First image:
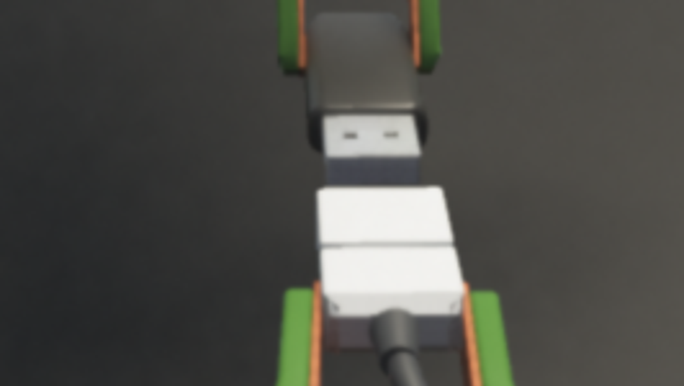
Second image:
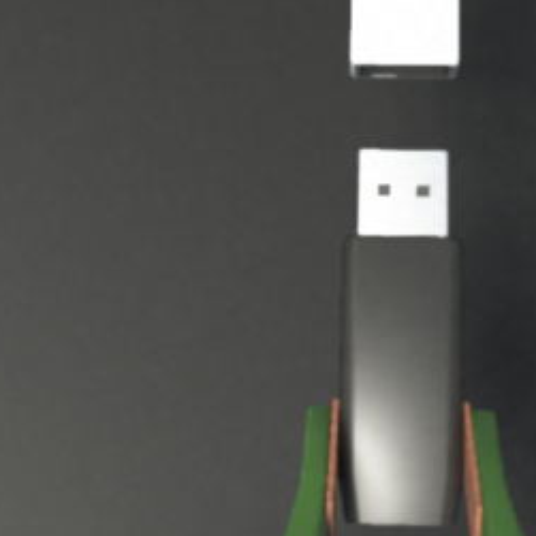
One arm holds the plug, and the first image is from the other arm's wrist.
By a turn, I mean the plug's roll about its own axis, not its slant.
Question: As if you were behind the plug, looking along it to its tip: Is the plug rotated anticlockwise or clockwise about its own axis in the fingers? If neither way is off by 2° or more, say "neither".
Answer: neither
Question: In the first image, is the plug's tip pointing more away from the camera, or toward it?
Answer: toward
